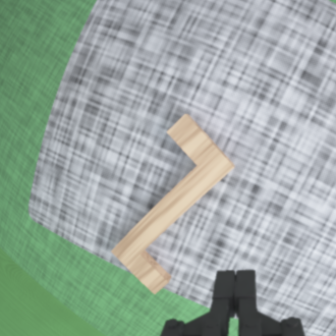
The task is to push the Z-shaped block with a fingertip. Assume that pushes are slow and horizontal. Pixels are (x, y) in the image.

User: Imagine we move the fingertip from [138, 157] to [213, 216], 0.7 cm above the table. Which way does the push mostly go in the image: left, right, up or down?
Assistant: right

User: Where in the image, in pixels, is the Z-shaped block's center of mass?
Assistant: [167, 210]

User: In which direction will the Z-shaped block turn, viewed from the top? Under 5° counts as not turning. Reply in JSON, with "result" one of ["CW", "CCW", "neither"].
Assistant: {"result": "CW"}
